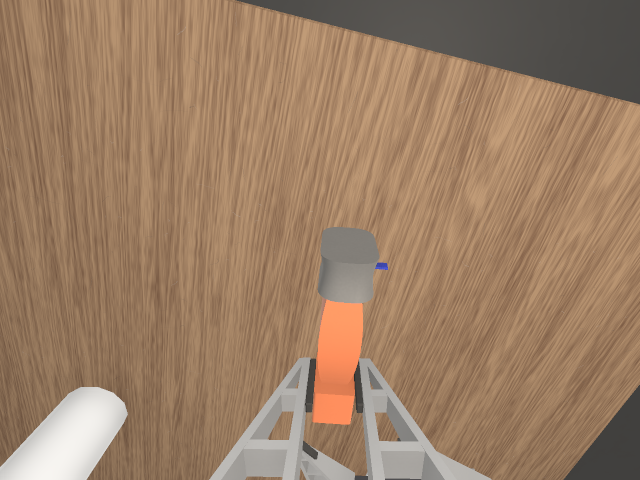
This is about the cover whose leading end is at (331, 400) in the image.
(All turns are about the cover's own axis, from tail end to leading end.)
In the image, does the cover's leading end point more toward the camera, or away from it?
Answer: Away
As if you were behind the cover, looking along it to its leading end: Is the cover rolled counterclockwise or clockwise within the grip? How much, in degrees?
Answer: 0.2° clockwise
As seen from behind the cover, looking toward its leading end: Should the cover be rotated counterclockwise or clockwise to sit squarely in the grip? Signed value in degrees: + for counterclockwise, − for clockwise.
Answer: +0.2
